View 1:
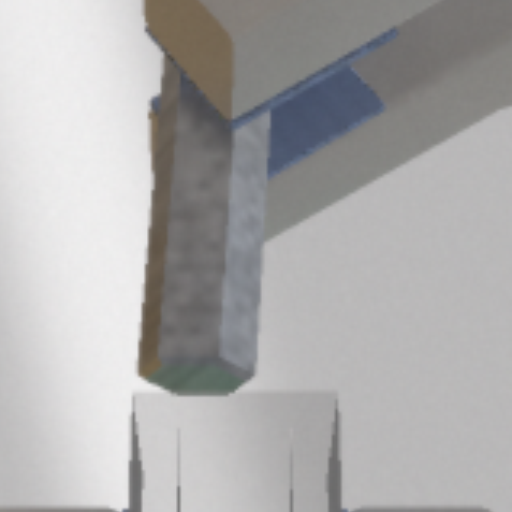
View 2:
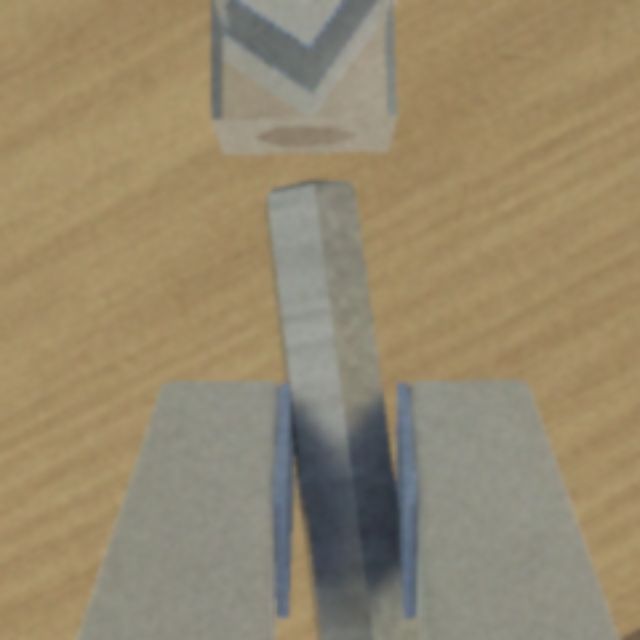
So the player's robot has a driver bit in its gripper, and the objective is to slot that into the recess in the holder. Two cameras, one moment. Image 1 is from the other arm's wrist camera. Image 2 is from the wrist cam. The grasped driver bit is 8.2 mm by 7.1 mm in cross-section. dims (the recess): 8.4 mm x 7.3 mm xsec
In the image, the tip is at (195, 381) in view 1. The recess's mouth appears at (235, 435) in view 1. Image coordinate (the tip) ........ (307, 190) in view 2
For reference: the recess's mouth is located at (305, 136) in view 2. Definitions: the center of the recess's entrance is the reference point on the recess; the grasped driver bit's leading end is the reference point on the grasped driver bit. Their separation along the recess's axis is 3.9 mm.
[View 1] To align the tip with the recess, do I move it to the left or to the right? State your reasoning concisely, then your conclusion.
Tip at (195, 381), recess at (235, 435)
Gap along the axis ≈ 3.9 mm
Pushed straight in, it lands at (194, 434)
Its miss has a component of 40.3 px to the left
Scale that way ≈ 15.11 px/mm
Offset = 40.3 / 15.11 = 2.7 mm
Answer: right
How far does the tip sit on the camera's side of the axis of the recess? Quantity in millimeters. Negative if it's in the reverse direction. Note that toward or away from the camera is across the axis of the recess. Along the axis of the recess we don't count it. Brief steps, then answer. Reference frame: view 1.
View 1: tip at (195, 381), recess at (235, 435)
View 2: tip at (307, 190), recess at (305, 136)
Let g be the gap along the axis, d the offset away from view 1's camera, and s the offset to the right in view 1
s ≈ -2.7 mm
In view 1 it looks 3.6 mm out along the axis: 0.92 g - 0.39 d - 0.01 s = 3.6
In view 2 it looks 0.1 mm across the axis (right is positive): -1.0 d - 0.02 s = 0.1
Solving: g = 3.9 mm, d = 0.0 mm
Answer: 0.0
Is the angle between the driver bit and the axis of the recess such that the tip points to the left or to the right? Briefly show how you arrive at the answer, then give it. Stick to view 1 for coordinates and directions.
Tip at (195, 381)
10 mm back along its center line: (205, 245)
If it were straight, that would be at (197, 251)
The difference has a component of 7.9 px to the right
At about 14.28 px/mm, that's 7.9 / 14.28 = 0.6 mm
Its back end leans asin(0.6 / 10) = 3° that way, so its tip points to the left
Answer: left
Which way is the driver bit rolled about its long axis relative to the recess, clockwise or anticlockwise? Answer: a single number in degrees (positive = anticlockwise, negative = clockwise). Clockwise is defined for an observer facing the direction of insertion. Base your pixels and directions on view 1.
23
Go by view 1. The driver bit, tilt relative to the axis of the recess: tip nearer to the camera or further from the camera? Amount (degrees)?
6° further
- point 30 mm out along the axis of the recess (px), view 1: (235, 66)
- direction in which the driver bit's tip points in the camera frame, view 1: [-0.06, 0.92, -0.39]
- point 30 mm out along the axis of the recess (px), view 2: (313, 521)
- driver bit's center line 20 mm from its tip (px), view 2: (339, 438)
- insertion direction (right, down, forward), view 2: [-0.02, -0.98, 0.18]
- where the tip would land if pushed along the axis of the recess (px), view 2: (306, 143)
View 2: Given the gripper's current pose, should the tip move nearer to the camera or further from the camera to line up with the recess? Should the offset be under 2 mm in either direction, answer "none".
nearer
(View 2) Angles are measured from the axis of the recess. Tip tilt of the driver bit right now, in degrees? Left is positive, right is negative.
+6°
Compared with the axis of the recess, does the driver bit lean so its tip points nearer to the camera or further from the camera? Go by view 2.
further
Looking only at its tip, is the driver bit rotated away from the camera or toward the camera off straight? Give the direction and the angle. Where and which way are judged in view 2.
Away from the camera, 3°
